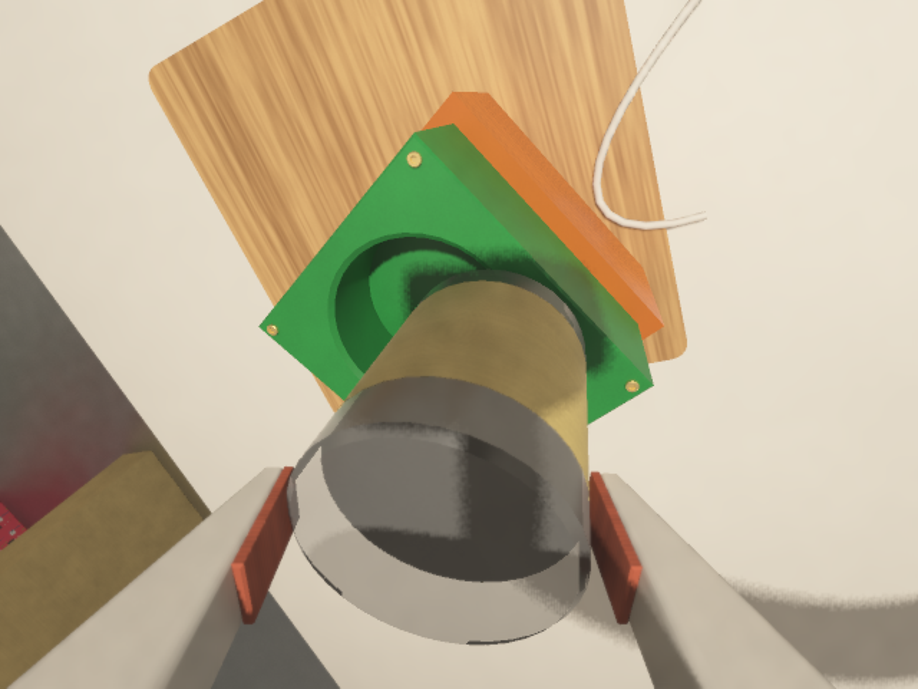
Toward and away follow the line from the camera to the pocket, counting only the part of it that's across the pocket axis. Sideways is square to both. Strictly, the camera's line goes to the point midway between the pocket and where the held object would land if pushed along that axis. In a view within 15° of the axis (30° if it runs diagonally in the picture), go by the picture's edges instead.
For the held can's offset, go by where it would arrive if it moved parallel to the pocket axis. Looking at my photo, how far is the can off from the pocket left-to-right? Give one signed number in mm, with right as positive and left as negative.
+28 mm
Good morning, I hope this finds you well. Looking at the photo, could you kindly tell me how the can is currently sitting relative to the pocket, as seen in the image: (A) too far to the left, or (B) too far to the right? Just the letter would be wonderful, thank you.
B
